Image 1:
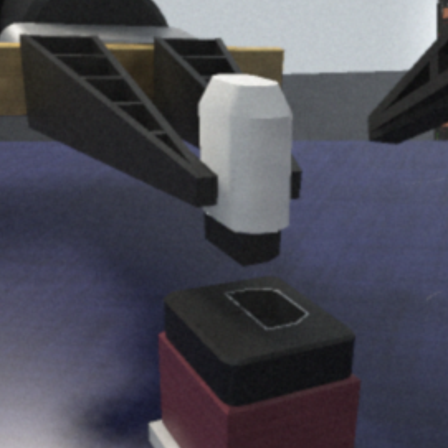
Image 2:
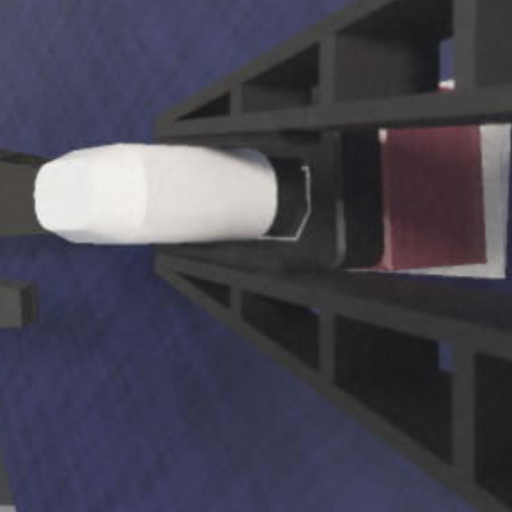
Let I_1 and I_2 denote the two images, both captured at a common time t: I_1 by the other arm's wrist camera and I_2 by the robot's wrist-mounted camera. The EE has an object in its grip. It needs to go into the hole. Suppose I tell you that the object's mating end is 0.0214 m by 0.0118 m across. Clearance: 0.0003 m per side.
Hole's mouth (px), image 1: (268, 306)
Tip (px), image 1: (244, 248)
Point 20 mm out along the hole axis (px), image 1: (271, 226)
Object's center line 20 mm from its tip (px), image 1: (244, 167)
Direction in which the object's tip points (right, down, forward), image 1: [-0.03, 0.89, 0.45]
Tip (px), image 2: (259, 196)
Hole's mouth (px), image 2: (265, 204)
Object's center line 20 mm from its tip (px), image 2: (166, 195)
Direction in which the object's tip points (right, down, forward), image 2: [0.87, 0.02, 0.49]
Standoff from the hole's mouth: 11 mm
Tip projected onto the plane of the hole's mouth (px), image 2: (306, 195)
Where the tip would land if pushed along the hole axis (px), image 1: (243, 291)
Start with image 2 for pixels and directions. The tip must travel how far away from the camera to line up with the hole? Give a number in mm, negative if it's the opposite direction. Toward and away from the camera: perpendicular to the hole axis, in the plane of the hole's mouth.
11
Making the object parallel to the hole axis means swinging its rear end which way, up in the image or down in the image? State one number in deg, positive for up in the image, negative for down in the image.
-0.9
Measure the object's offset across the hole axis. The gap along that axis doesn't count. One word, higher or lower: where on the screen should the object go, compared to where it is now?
lower
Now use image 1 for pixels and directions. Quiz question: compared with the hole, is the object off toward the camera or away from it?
Away from it
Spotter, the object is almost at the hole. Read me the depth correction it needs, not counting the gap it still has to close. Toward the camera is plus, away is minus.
+9 mm
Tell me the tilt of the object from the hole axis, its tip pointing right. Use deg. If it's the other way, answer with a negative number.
0.8
